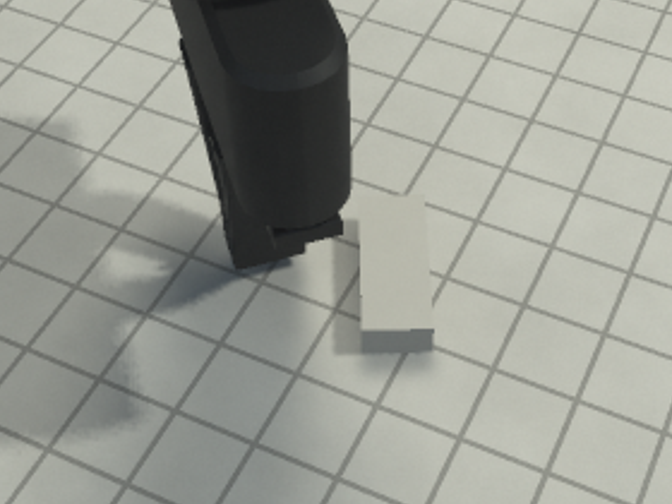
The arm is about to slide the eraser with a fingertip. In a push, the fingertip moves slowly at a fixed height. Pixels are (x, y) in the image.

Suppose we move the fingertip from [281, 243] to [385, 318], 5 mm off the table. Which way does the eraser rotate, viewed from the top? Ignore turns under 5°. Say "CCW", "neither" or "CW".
CCW
